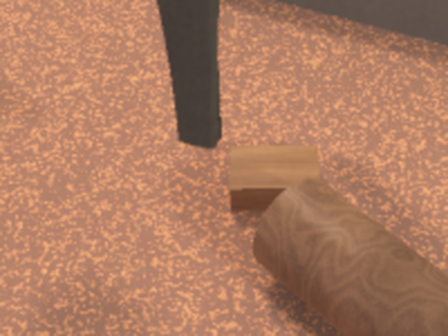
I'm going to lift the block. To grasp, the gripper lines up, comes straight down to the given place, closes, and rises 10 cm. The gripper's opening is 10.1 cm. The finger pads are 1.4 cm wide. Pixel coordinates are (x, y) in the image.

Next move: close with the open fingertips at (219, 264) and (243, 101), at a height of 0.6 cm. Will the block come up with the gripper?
Yes
